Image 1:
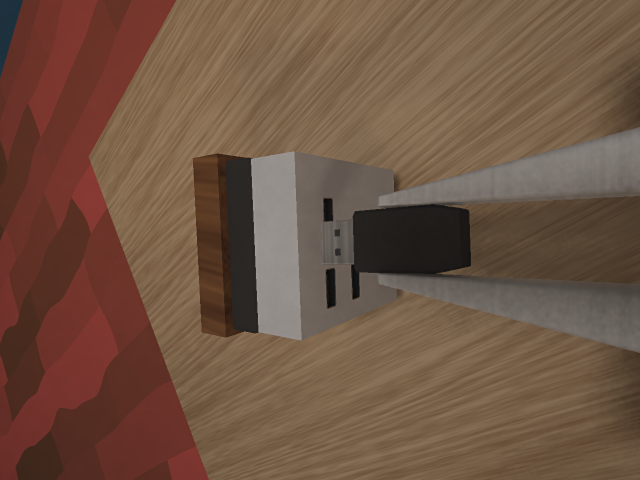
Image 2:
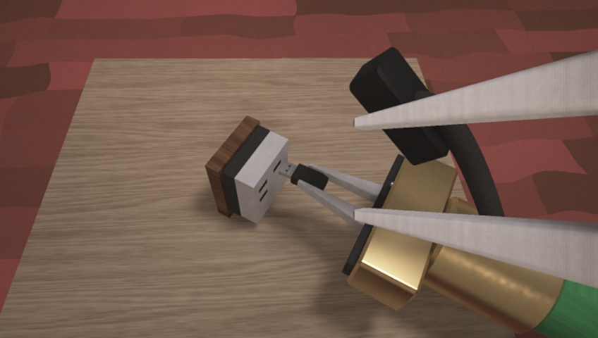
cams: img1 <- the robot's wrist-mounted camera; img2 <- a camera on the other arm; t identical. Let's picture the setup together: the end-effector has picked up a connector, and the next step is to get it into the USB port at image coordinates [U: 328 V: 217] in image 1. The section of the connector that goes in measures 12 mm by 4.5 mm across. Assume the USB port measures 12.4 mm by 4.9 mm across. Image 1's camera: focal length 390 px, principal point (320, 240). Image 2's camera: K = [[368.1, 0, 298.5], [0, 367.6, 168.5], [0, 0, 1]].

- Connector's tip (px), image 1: (325, 243)
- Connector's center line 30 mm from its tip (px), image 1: (426, 239)
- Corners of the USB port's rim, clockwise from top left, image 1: (323, 198), (332, 198), (333, 236), (324, 236)
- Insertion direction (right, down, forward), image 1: [-0.81, 0.00, 0.59]
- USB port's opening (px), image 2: (277, 166)
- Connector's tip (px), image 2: (281, 167)
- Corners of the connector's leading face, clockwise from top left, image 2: (285, 160), (284, 163), (278, 173), (278, 170)
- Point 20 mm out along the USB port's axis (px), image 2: (297, 175)
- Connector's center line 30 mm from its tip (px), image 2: (314, 181)
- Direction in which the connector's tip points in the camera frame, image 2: [-0.90, -0.39, 0.21]
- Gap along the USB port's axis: 8.6 mm
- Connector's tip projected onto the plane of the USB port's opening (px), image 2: (272, 162)
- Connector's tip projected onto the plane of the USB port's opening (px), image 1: (301, 242)

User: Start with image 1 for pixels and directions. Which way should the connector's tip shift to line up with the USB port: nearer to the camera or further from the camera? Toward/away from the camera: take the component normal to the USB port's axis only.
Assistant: Further

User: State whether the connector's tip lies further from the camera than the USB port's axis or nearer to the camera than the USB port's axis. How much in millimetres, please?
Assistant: Nearer, 14.1 mm

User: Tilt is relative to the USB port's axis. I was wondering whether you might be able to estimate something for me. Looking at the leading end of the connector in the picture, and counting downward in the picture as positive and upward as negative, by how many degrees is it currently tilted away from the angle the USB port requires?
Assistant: +2°

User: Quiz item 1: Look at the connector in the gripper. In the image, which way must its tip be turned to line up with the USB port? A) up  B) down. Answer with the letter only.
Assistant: A

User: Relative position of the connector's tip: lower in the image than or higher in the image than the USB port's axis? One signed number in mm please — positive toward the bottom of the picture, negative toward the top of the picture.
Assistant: 7.8

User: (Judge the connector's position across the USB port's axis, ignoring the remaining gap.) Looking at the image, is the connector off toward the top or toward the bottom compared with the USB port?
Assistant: It's off toward the bottom of the image.
